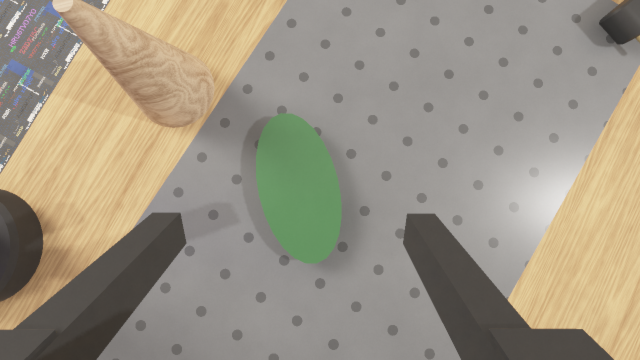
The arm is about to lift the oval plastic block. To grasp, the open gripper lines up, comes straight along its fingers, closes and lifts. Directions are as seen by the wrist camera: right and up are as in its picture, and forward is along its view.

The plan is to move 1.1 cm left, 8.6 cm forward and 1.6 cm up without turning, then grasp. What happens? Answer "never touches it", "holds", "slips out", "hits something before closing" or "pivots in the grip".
holds
